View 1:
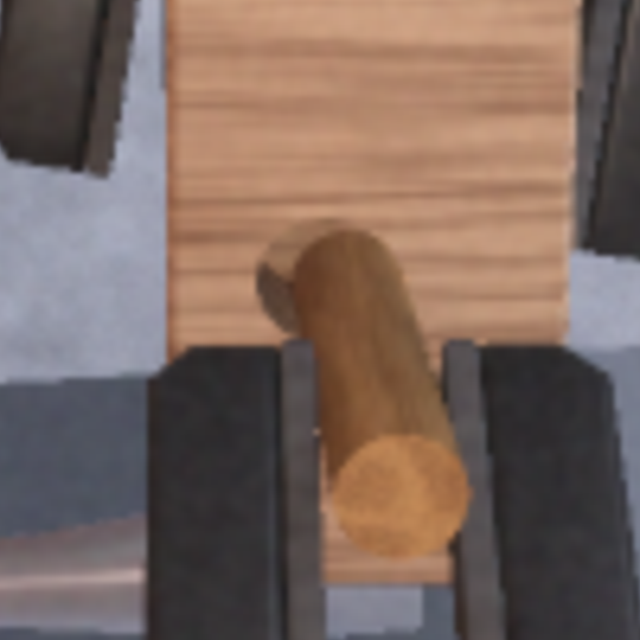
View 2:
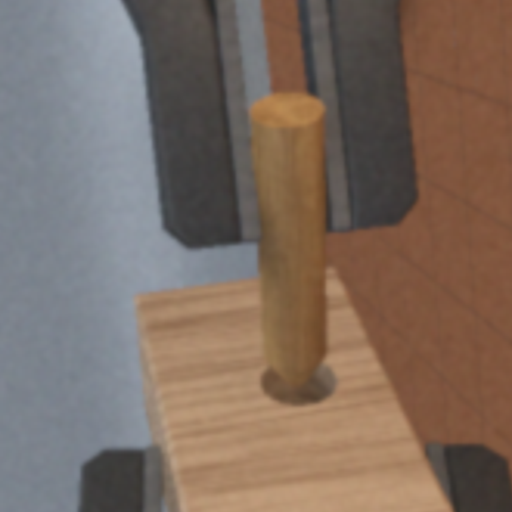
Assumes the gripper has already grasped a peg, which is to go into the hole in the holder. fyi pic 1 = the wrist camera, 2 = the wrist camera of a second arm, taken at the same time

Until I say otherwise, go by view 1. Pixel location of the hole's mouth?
[323, 281]

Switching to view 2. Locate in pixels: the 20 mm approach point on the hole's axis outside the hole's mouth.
[296, 200]

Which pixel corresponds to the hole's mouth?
[298, 381]

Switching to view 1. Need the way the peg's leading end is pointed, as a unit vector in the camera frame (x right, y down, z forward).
[-0.04, -0.24, 0.97]

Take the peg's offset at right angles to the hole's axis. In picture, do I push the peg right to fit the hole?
No

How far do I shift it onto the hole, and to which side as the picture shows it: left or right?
1 mm to the left

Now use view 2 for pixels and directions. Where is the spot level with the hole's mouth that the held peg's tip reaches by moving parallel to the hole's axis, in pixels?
[296, 396]

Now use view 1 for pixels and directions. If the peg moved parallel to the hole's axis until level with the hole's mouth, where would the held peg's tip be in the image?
[338, 245]

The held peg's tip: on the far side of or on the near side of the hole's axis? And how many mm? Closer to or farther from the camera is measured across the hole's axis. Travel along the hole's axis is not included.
near side, 2 mm

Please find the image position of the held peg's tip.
[340, 258]

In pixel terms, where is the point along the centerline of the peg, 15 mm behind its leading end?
[369, 371]

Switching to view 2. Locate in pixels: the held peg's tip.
[295, 381]

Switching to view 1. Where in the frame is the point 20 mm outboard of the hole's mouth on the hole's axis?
[351, 449]

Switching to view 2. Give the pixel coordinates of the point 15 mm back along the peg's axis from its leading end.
[291, 248]

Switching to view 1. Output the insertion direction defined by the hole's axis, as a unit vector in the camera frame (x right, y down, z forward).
[-0.02, -0.27, 0.96]
